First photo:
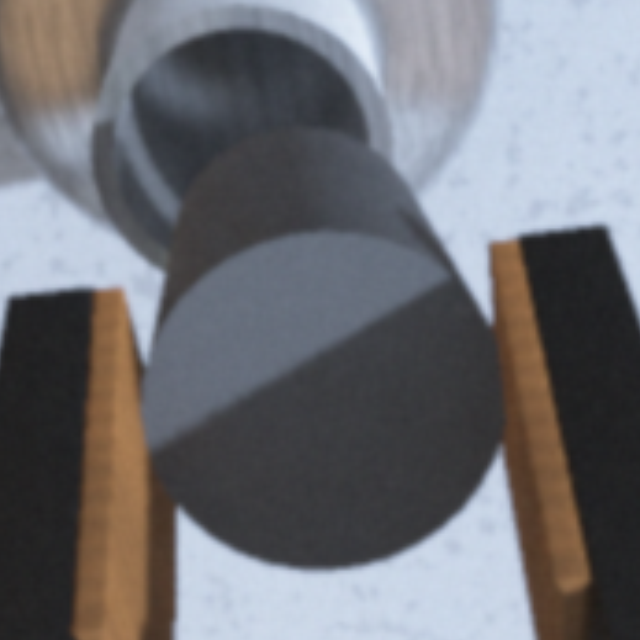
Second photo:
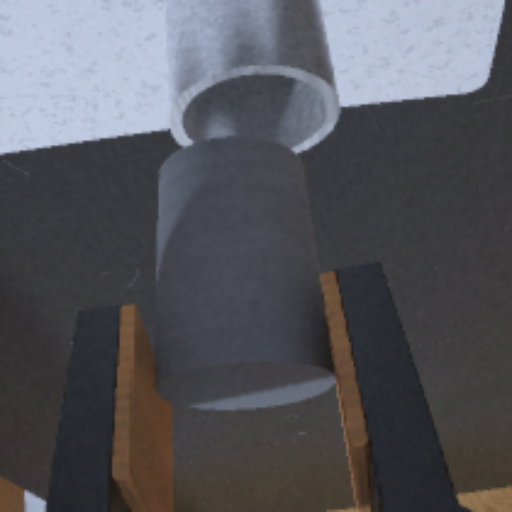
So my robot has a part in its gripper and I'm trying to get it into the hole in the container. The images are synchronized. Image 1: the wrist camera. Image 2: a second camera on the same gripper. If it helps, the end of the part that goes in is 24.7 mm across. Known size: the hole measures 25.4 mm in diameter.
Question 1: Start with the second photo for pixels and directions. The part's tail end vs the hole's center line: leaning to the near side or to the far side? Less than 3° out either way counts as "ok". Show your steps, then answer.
Leading end at [231, 174]
30 mm back along its center line: [242, 352]
If it were straight, that would be at [247, 350]
The difference has a component of 1.8 px to the far side
At about 2.24 px/mm, that's 1.8 / 2.24 = 0.8 mm
Its tail end leans asin(0.8 / 30) = 2° that way, so its leading end points to the near side
Answer: ok

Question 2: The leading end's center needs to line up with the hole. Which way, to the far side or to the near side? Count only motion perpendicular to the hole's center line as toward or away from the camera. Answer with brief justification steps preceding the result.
The second photo: leading end at [231, 174], hole at [254, 118]
The first photo: leading end at [298, 249], hole at [242, 153]
Let g be the gap along the axis, d the offset away from the second photo's camera, and s the offset to the right in the second photo
s ≈ -4.9 mm
In the second photo it looks 8.5 mm out along the axis: 0.82 g + 0.57 d + 0.01 s = 8.5
In the first photo it looks 8.7 mm out along the axis: 0.29 g - 0.95 d + 0.07 s = 8.7
Solving: g = 14.1 mm, d = -5.2 mm
Answer: Far side

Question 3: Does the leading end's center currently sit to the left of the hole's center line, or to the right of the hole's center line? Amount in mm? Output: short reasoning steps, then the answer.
Leading end at [231, 174], hole at [254, 118]
Gap along the axis ≈ 14.0 mm
Pushed straight in, it lands at [224, 104]
Its miss has a component of 28.5 px left
Scale that way ≈ 5.84 px/mm
Offset = 28.5 / 5.84 = 4.9 mm
Answer: Left, 4.9 mm
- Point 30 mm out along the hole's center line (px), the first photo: [241, 260]
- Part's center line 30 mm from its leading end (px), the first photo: [320, 377]
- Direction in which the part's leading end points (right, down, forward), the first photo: [-0.04, -0.28, 0.96]
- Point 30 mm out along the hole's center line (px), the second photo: [272, 274]
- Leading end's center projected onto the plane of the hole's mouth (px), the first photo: [294, 200]

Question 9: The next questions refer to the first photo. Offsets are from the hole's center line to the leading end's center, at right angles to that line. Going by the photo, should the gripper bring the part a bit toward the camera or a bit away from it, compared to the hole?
A bit toward the camera, 5.1 mm.

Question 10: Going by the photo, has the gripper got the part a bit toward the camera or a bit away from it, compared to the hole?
A bit away from the camera, 5.1 mm.

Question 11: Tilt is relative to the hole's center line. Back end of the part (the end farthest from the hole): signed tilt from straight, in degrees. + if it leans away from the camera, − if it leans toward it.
-2°

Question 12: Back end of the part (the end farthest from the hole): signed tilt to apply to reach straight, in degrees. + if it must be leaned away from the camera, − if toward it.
2°
